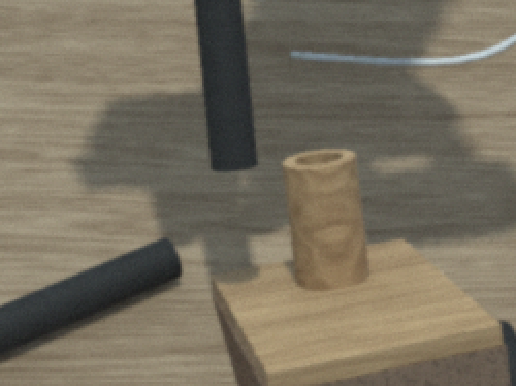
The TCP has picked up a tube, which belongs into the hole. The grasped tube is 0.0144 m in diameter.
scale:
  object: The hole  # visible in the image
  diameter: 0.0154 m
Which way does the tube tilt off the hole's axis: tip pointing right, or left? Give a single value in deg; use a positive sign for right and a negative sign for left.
-1
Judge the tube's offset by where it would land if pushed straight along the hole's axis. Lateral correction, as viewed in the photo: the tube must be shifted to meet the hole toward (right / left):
Right
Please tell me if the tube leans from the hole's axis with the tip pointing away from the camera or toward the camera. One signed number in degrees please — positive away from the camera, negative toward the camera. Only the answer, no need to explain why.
-2
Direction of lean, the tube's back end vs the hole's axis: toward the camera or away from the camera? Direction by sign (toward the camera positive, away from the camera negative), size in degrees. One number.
-2
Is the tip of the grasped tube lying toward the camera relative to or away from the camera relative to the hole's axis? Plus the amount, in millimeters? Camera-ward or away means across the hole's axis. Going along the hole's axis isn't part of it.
Hard to tell from this view: probably between 14.0 mm toward and 2.0 mm toward. A closer look or another angle would help.
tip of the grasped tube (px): [234, 166]
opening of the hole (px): [318, 158]
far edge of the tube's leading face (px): [234, 162]
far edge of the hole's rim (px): [317, 153]
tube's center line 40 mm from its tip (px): [221, 38]
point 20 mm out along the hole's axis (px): [311, 96]
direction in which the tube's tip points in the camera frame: [0.09, 0.99, 0.09]
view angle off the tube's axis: 79 degrees
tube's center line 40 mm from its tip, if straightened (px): [218, 39]
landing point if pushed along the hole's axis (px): [235, 176]
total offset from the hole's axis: 28.1 mm
